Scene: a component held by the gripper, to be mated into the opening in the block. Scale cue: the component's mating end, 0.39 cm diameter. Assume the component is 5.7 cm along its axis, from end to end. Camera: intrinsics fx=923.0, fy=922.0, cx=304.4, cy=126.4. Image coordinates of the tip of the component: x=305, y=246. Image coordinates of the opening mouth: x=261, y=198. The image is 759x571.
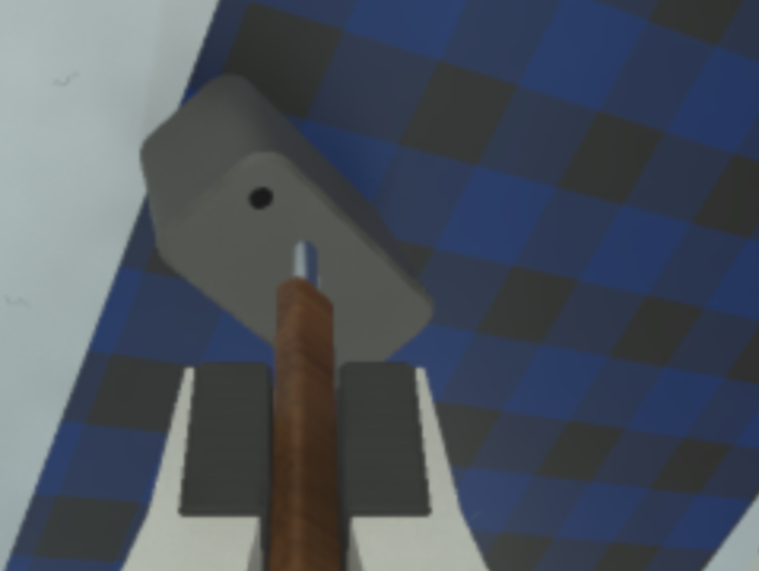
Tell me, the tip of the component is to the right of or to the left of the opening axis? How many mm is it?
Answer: 3 mm right

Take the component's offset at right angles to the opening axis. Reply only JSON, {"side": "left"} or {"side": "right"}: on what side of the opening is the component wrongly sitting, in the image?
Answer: {"side": "right"}

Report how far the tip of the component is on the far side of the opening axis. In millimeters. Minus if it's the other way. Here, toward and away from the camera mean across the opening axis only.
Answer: -3

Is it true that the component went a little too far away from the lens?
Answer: No

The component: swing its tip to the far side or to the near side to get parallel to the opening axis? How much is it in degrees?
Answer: 6.5° to the far side

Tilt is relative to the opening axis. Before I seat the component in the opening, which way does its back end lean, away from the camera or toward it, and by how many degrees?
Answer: Away from the camera, by 6.5 degrees.
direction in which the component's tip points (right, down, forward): [0.00, -0.63, 0.78]
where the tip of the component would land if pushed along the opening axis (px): x=274, y=178
